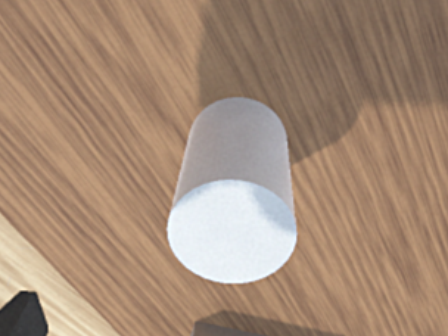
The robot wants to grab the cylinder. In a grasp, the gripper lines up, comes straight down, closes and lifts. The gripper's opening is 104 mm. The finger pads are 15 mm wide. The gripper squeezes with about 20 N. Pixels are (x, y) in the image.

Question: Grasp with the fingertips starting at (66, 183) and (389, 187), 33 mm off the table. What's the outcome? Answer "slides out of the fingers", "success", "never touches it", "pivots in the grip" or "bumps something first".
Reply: success
